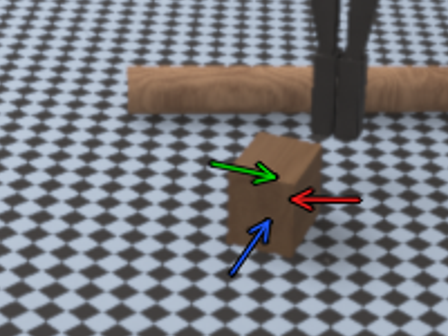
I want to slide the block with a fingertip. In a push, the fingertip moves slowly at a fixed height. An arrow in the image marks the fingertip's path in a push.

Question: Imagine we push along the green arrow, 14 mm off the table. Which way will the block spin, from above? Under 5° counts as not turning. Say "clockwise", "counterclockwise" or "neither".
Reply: clockwise
